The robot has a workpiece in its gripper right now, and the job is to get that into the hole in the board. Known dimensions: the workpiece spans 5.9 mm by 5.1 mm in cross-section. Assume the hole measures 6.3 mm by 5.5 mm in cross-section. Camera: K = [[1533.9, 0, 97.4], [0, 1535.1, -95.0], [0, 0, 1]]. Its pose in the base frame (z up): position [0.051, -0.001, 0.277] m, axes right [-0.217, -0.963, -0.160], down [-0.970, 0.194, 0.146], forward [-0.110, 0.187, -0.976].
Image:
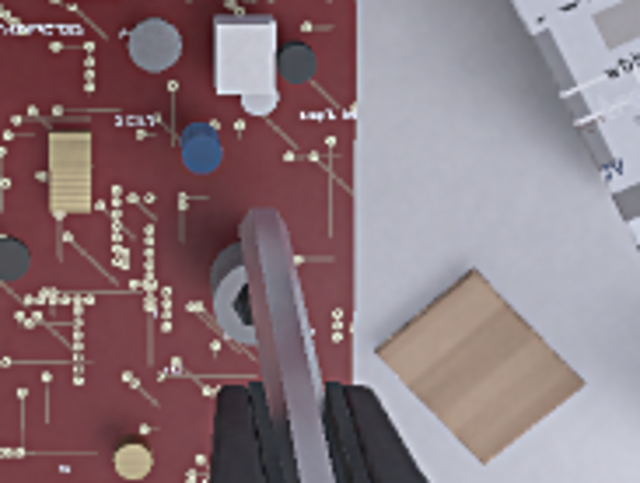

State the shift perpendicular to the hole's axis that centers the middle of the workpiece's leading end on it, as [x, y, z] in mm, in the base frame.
[-10.0, 2.7, 0.1]
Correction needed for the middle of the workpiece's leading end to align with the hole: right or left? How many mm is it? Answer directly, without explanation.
2.9 mm left
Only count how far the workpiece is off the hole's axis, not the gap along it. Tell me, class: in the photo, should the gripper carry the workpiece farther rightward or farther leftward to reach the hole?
It should carry it farther leftward.
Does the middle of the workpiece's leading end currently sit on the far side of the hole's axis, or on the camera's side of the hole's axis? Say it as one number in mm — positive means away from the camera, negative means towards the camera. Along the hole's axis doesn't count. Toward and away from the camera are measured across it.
-9.9
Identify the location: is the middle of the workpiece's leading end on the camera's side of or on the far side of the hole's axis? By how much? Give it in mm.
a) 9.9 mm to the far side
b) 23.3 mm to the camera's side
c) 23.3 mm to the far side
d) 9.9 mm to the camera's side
d
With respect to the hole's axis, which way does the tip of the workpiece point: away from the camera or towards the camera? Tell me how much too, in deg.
4° towards
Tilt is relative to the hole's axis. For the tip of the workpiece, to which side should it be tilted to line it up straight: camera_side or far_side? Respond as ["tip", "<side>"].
["tip", "far_side"]
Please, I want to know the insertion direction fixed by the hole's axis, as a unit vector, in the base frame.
[0.03, 0.14, -0.99]
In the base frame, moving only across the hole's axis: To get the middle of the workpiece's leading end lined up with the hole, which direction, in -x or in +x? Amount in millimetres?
10.0 mm -x
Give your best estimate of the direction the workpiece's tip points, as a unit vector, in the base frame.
[0.10, 0.12, -0.99]
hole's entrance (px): [257, 304]
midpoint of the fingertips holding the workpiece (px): [292, 401]
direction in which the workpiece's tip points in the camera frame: [0.02, -0.21, 0.98]
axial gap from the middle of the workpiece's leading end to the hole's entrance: 0.3 mm
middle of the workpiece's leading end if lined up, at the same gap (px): [257, 305]
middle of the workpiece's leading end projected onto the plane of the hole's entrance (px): [262, 225]
